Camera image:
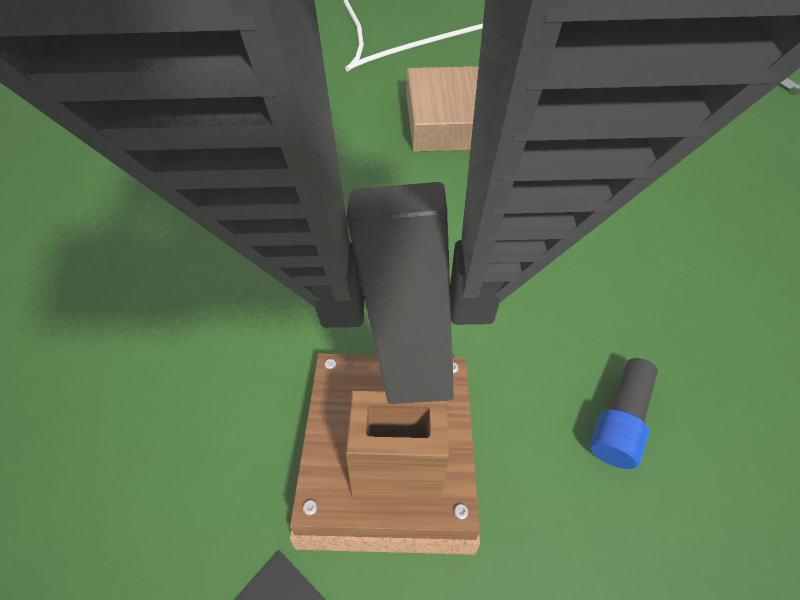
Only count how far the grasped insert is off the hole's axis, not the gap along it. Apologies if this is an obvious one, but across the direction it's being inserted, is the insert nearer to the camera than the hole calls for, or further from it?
further
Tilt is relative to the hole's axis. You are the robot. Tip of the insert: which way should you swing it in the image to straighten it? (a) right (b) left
b
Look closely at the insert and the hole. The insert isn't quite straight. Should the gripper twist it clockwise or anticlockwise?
clockwise
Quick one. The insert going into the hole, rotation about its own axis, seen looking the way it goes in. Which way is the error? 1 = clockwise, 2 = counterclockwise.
2
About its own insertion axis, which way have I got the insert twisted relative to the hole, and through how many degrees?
Counterclockwise, through 1.6 degrees.
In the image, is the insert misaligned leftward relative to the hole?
No
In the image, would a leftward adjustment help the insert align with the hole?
Yes
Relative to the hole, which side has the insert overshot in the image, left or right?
Right
